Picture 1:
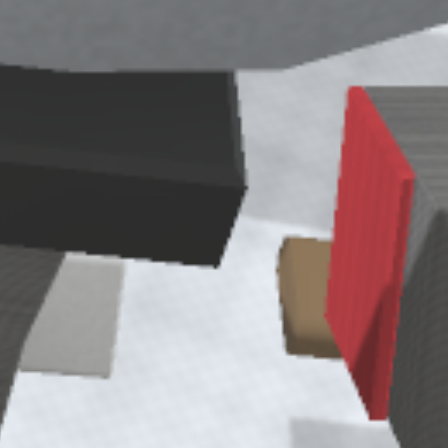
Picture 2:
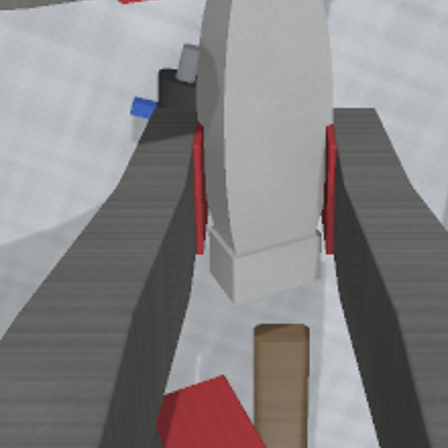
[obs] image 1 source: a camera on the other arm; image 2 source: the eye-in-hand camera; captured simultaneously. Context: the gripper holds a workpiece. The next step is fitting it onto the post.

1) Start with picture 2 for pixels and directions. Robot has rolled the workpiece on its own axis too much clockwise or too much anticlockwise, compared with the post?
anticlockwise
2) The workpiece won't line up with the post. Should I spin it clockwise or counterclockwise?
Spin it 26° clockwise.
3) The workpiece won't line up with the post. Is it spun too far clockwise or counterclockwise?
It's spun 26° too far counterclockwise.
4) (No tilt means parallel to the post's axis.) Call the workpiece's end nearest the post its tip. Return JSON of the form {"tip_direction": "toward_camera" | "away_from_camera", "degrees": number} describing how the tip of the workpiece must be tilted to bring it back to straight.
{"tip_direction": "away_from_camera", "degrees": 2}
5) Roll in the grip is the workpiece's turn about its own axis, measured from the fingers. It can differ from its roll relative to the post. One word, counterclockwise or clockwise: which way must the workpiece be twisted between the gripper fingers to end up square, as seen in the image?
clockwise
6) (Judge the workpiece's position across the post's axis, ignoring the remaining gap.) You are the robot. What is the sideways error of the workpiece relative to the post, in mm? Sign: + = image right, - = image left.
-3 mm
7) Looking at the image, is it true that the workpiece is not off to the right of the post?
Yes
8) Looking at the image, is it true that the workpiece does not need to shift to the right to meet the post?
No
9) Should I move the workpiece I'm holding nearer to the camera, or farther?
I should move it farther.
